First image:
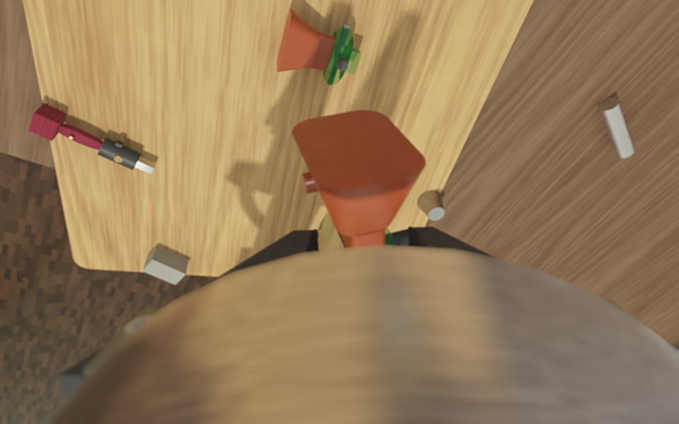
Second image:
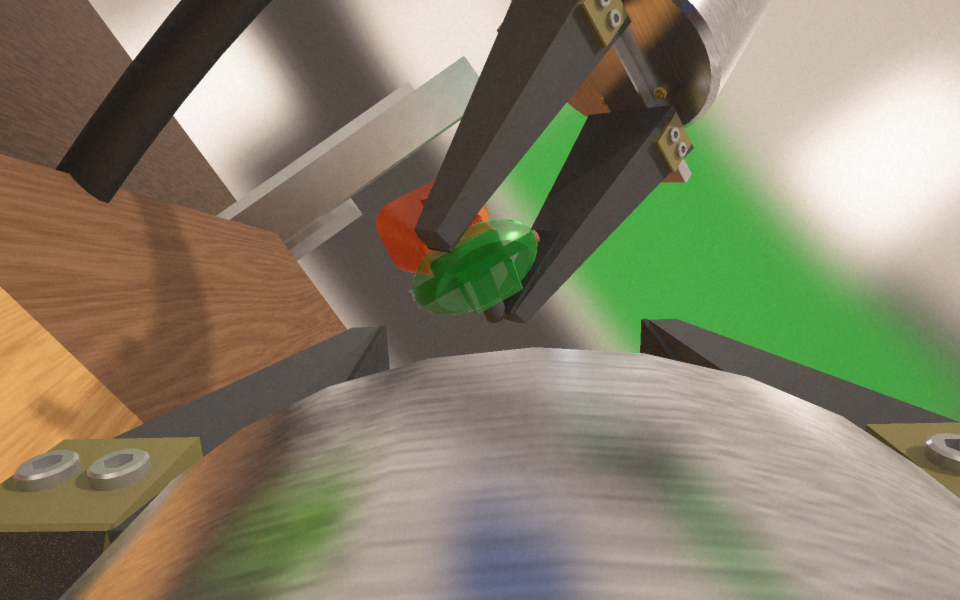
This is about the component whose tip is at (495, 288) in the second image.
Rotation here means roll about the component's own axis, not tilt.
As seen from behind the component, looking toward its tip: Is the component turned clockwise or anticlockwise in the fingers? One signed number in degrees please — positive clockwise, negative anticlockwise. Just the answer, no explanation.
-18
